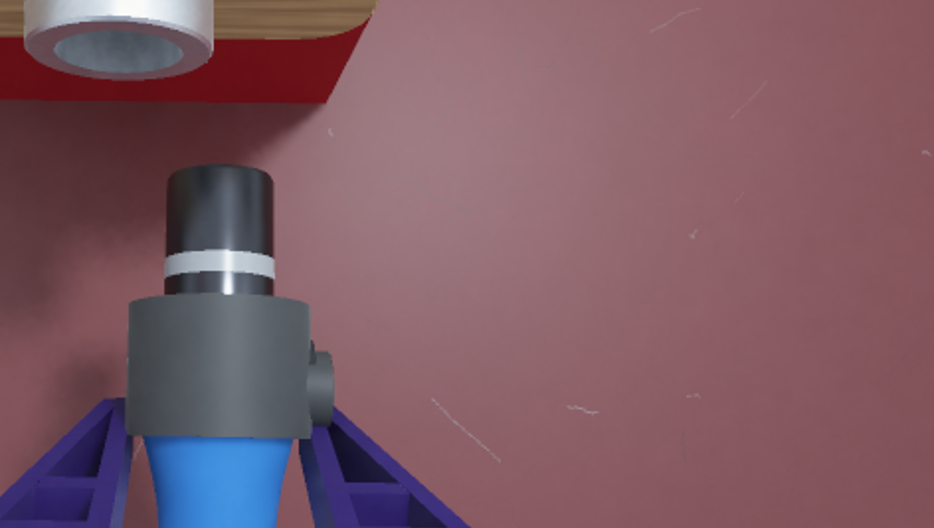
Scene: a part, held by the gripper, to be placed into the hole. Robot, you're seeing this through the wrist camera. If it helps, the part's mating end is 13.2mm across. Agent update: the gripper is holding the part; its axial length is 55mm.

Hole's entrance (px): (118, 53)
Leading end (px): (220, 178)
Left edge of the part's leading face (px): (169, 177)
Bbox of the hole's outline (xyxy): [54, 31, 182, 72]
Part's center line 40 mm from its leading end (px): (217, 515)
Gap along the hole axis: 11.2 mm
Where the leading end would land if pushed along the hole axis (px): (221, 91)
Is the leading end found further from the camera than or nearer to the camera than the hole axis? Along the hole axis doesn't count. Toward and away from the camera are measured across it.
Further
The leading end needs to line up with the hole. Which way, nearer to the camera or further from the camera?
Nearer
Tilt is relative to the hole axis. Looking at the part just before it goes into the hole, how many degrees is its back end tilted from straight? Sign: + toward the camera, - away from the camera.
+5°
